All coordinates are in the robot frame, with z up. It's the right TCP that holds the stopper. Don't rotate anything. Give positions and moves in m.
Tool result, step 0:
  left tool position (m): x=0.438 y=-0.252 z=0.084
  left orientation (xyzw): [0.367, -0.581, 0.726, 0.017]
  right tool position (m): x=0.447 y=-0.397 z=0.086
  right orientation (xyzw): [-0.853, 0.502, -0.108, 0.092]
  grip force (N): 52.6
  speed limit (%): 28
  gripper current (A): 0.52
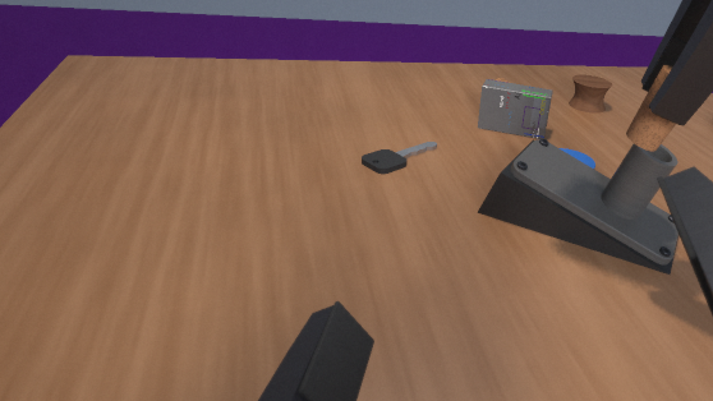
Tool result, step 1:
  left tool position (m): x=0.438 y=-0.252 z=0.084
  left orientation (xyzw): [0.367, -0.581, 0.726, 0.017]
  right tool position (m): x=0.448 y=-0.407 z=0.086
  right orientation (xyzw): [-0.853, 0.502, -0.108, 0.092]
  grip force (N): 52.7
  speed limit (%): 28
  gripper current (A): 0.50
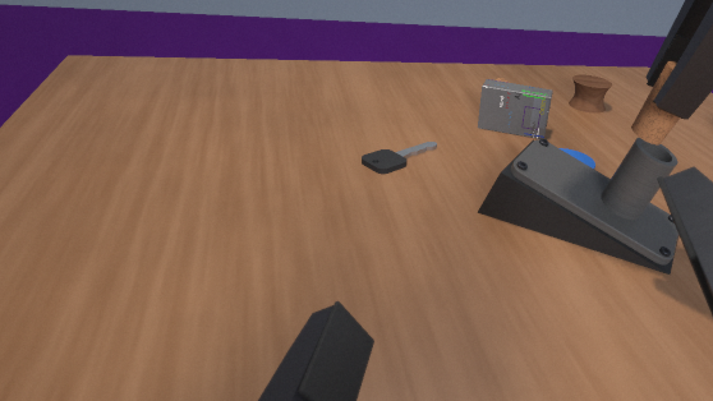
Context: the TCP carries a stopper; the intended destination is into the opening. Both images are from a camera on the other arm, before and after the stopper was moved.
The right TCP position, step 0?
x=0.447 y=-0.397 z=0.086

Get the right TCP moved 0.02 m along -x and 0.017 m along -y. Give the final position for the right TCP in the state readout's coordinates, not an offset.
x=0.428 y=-0.424 z=0.086
